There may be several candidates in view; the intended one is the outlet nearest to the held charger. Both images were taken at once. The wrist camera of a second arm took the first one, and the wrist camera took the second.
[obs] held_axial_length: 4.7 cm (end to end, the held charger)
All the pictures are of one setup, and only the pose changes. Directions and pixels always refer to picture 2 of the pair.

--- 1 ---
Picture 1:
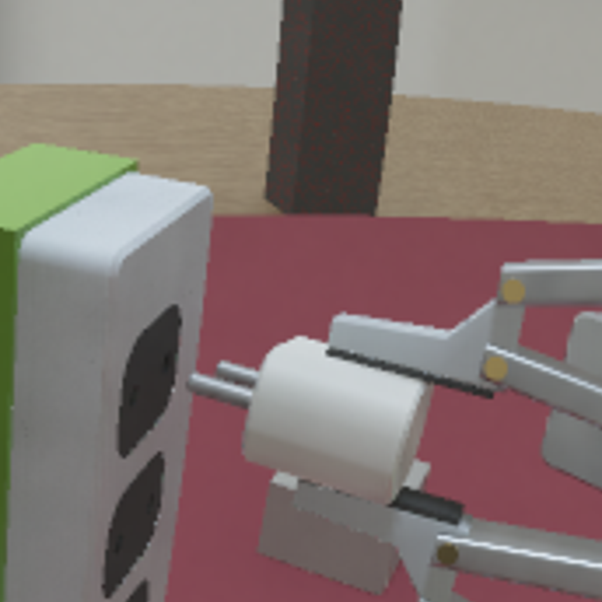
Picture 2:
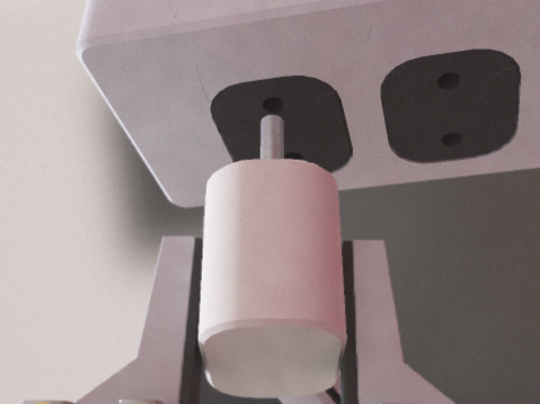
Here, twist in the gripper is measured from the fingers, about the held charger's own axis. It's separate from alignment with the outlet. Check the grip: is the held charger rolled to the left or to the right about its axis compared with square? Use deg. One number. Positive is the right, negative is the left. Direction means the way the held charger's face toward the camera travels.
0

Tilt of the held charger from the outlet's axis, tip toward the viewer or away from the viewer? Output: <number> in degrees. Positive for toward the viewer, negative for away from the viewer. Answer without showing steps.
+2

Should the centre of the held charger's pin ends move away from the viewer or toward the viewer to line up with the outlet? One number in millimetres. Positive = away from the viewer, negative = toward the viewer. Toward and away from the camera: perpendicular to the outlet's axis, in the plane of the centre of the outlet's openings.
+6.6

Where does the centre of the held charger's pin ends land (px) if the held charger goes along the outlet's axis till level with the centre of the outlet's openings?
(273, 113)

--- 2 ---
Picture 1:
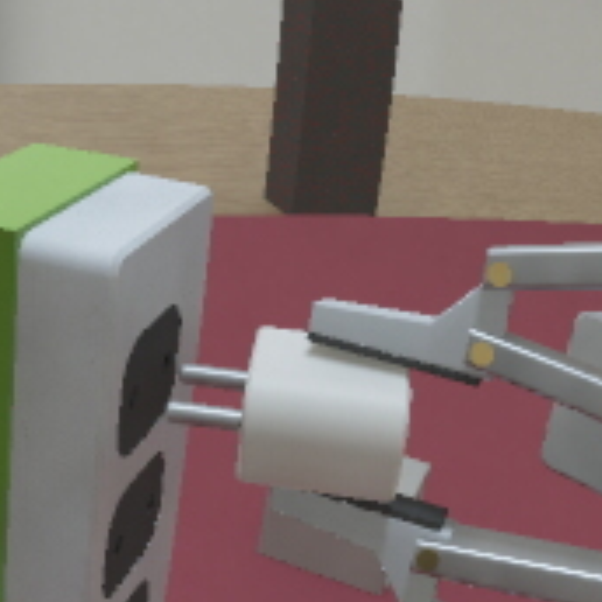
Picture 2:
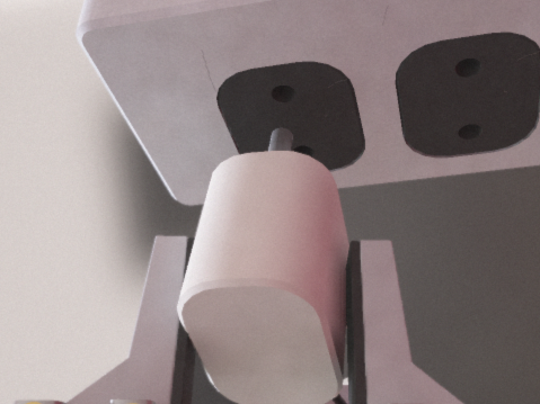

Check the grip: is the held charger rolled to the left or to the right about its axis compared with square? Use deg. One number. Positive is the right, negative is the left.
-12

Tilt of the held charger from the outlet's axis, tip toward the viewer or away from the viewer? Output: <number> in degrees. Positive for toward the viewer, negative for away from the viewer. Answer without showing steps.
-10

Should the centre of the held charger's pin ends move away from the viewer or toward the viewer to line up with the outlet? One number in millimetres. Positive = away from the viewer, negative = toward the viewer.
-6.0

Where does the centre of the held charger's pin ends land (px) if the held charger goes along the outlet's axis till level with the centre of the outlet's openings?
(292, 143)

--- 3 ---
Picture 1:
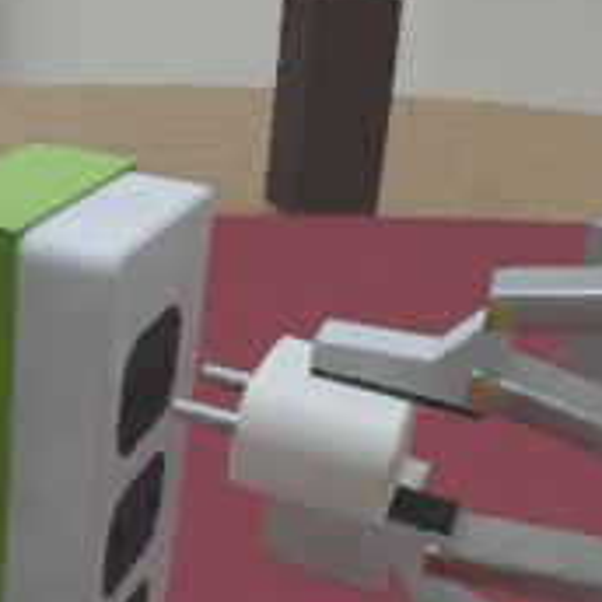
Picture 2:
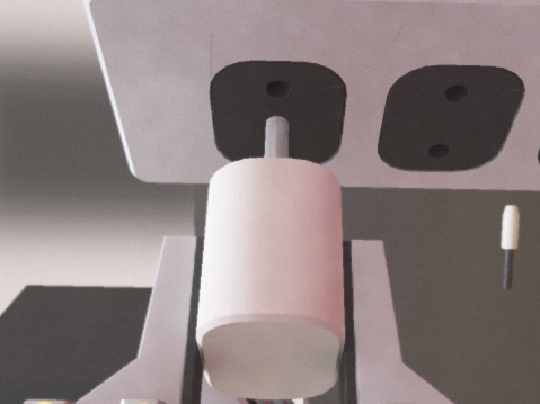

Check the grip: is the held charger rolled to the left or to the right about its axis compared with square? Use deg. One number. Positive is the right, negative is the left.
0

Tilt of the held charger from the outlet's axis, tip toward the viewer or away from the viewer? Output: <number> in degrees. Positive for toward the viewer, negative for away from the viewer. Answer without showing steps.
0

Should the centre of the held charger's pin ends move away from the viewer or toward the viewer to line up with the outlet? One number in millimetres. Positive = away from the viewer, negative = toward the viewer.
0.0

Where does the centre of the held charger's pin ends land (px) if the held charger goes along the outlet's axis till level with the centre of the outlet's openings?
(278, 119)
